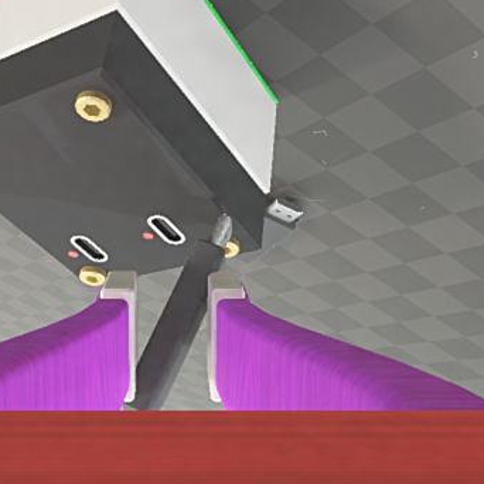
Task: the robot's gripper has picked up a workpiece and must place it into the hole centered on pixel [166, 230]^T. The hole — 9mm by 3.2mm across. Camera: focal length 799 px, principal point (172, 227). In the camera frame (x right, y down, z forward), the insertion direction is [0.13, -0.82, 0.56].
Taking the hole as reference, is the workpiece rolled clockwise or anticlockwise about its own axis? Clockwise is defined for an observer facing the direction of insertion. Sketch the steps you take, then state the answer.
Across its leading end, its midline runs from (220, 221) to (232, 226)
Matched to the hole, that would run from (221, 223) to (231, 224)
So it's rolled about 32° clockwise
=> clockwise
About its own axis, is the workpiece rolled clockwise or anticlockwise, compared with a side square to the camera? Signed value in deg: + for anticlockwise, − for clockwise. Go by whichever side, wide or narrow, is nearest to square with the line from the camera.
+10
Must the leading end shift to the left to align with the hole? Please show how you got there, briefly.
Leading end at (226, 223), hole at (166, 230)
Gap along the axis ≈ 1.7 mm
Pushed straight in, it lands at (227, 216)
Its miss has a component of 58.3 px to the right
Scale that way ≈ 5.04 px/mm
Offset = 58.3 / 5.04 = 11.6 mm
=> yes
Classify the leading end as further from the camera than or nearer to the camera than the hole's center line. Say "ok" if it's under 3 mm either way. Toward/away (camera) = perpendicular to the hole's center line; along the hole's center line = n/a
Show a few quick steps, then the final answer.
Leading end at (226, 223), hole at (166, 230)
Gap along the axis ≈ 1.7 mm
Pushed straight in, it lands at (227, 216)
Its miss has a component of 21.5 px nearer to the camera
Scale that way ≈ 2.85 px/mm
Offset = 21.5 / 2.85 = 7.5 mm
=> nearer
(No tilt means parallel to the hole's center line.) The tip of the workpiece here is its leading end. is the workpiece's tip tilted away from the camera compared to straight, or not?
no
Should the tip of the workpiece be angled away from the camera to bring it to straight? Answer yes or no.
yes
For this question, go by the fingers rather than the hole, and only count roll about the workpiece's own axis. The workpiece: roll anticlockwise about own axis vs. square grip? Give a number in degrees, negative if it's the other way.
+3
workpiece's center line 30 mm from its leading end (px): (161, 362)
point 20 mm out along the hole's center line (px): (152, 317)
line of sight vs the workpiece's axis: 66 deg
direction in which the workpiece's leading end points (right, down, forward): [0.41, -0.83, 0.37]
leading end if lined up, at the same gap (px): (165, 236)
